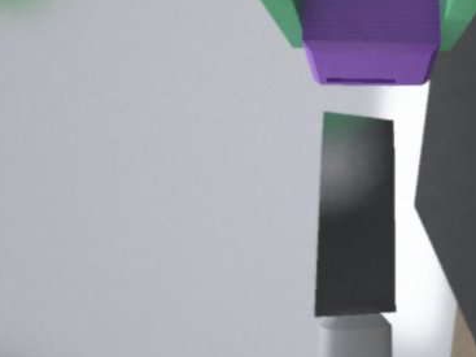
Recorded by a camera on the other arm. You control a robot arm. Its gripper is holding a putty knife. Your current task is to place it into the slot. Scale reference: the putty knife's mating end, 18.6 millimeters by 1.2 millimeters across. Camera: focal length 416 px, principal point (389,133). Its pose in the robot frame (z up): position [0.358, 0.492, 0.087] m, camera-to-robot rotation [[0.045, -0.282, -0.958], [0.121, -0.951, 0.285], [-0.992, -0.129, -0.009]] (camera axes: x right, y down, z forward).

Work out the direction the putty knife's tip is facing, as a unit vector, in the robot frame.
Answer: [0.00, 0.99, 0.12]
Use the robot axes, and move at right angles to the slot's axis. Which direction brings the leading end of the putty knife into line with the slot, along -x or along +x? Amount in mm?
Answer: -x, 16.0 mm
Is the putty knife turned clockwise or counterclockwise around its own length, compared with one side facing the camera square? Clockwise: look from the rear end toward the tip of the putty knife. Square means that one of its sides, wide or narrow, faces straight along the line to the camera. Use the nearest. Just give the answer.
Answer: Clockwise
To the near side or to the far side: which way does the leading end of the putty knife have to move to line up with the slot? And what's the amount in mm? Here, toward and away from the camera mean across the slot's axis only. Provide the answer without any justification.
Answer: Far side, 16.0 mm
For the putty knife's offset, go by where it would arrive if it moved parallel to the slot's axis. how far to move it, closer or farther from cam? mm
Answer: farther, 16.0 mm
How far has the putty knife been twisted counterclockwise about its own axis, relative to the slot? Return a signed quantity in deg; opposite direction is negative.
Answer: -19
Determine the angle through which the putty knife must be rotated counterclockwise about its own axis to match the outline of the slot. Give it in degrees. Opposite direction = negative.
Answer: 19
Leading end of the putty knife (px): (359,116)
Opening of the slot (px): (361,80)
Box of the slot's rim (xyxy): [326, 77, 396, 83]
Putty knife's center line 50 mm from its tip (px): (355,336)
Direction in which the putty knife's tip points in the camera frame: [0.00, -0.96, 0.28]
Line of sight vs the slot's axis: 66 degrees
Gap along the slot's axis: 16.5 mm
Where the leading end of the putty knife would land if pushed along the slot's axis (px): (360,55)
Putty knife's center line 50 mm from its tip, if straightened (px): (355,336)
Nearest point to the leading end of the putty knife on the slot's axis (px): (360,134)
